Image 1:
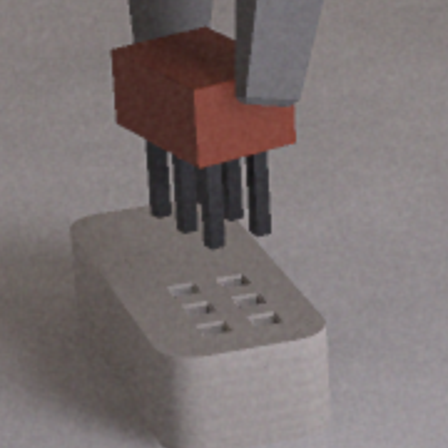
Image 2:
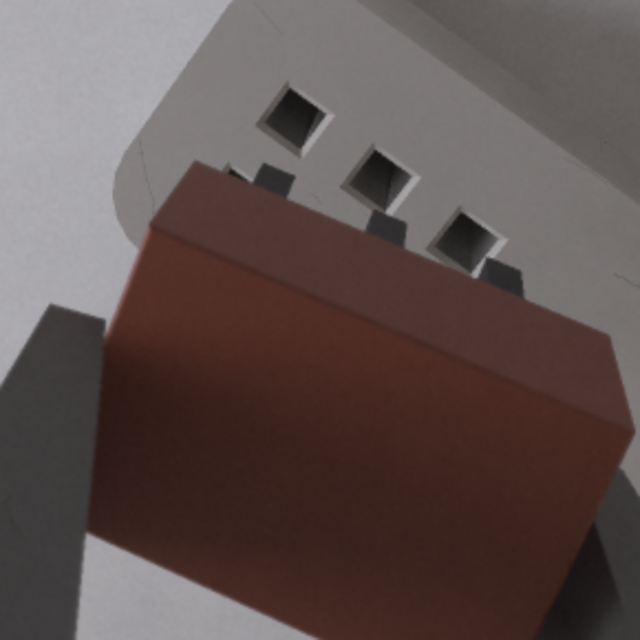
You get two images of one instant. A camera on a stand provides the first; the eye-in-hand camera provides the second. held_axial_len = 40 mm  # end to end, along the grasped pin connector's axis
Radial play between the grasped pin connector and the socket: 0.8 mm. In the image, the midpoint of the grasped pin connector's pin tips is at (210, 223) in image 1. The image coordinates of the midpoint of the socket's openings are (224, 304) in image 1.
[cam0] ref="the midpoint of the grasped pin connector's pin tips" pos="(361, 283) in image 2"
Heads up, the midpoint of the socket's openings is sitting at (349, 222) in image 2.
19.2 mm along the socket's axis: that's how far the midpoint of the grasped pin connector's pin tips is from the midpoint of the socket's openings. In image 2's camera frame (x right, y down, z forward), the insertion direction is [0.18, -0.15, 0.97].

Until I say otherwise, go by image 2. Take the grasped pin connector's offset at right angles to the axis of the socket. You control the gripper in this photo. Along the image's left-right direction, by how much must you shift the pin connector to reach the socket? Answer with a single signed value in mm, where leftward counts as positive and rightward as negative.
+2.8 mm
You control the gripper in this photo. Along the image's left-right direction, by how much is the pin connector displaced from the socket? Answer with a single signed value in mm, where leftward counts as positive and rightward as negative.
-2.8 mm
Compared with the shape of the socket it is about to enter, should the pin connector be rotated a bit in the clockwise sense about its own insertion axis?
Yes
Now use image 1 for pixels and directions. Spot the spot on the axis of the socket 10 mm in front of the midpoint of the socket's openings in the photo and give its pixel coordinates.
(221, 263)
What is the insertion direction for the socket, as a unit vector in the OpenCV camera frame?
[0.07, 0.93, 0.37]
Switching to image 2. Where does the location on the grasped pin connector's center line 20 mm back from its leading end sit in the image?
(345, 364)
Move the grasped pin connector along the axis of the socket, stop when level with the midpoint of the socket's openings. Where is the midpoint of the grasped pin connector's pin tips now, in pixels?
(373, 225)
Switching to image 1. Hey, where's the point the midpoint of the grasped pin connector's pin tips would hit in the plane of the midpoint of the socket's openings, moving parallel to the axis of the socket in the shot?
(215, 301)
